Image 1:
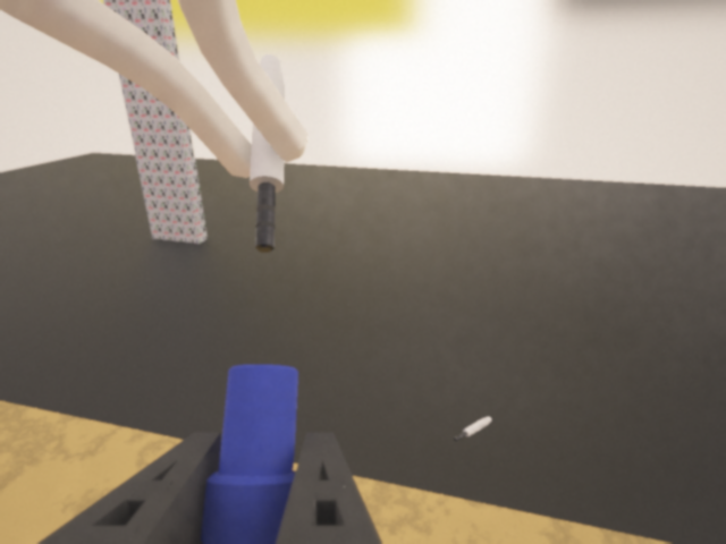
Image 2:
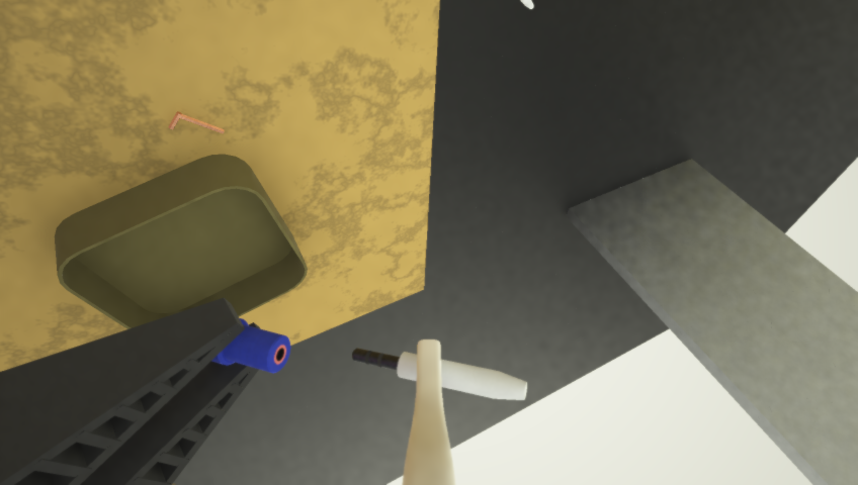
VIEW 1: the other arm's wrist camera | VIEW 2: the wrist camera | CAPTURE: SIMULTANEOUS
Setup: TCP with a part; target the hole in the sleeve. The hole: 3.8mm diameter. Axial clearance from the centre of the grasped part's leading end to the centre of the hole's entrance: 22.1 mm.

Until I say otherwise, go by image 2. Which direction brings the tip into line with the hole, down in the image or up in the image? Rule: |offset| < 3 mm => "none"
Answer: Down
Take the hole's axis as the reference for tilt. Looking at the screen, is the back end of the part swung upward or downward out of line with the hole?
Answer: upward
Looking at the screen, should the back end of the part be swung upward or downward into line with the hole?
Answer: downward
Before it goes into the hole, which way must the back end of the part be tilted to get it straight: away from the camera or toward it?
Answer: The back end must be tilted 2.5° away from the camera.
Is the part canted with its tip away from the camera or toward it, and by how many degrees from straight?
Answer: Tip away from the camera, 2.5°
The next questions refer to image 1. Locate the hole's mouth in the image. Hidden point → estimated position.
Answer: [264, 368]
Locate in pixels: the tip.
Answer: [264, 250]
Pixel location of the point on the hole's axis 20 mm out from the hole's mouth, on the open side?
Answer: [272, 251]
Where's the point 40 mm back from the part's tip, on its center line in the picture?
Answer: [269, 82]
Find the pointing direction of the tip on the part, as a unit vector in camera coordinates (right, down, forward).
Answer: [0.05, 0.93, -0.35]
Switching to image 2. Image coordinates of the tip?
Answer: [354, 354]
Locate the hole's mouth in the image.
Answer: [280, 354]
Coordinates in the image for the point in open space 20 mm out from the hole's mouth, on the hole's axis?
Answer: [343, 371]
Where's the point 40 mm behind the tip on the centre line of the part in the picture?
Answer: [502, 386]
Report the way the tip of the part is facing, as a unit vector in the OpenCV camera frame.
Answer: [-0.94, -0.11, 0.33]
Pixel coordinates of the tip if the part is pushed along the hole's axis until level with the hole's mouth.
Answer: [283, 335]
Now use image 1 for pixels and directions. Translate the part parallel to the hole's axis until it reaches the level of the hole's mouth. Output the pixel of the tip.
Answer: [255, 372]
